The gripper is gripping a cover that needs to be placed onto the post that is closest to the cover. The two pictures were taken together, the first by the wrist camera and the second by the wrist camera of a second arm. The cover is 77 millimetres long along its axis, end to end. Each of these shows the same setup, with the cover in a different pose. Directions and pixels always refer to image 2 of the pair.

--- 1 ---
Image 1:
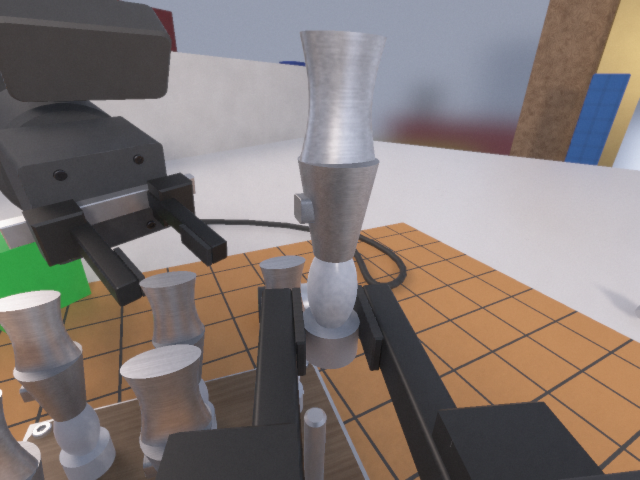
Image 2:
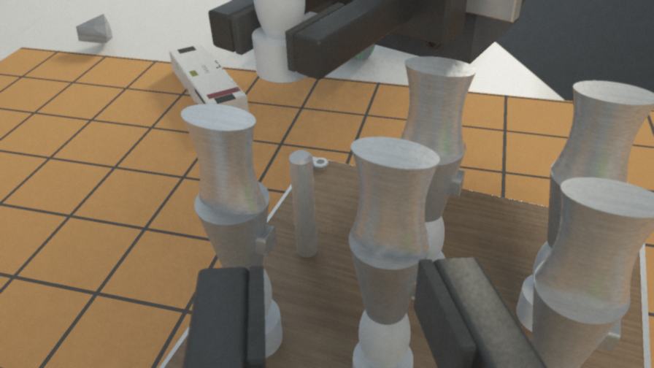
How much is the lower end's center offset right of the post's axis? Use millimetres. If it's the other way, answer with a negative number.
-2.6

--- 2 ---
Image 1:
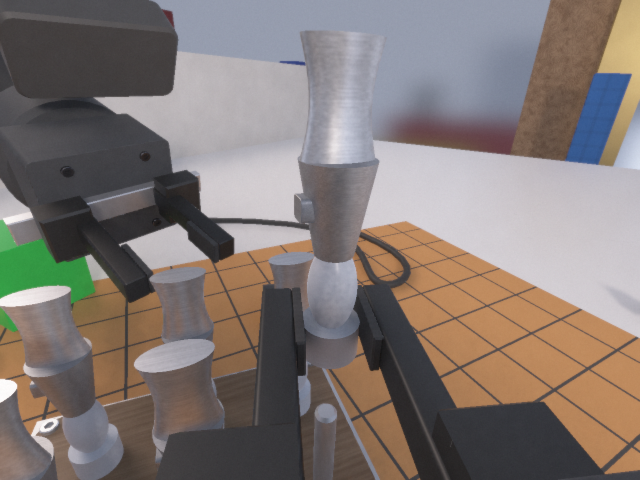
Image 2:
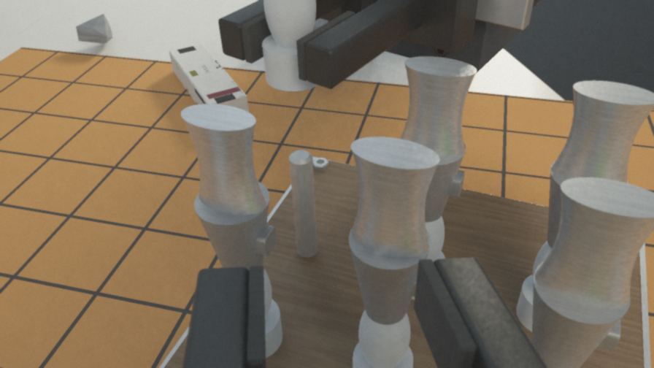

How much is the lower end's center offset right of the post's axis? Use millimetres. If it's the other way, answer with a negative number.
0.0

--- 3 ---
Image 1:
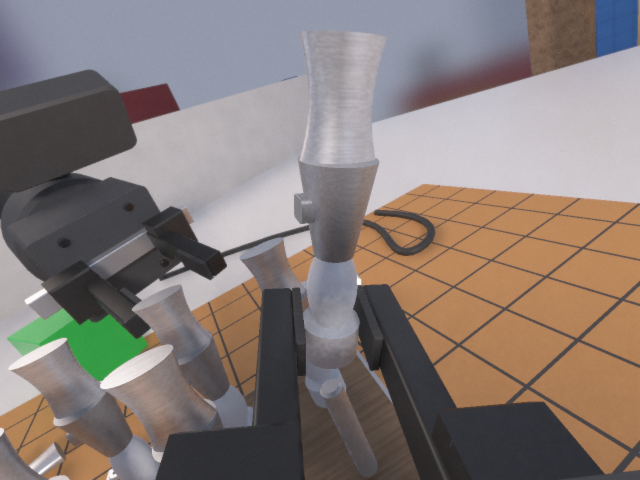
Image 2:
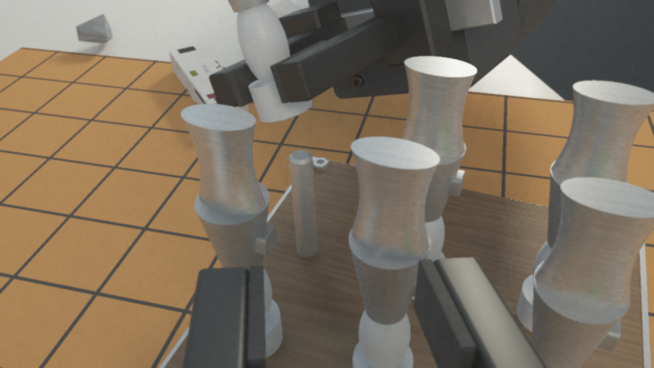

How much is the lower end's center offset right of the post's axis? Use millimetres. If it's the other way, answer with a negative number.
-3.2
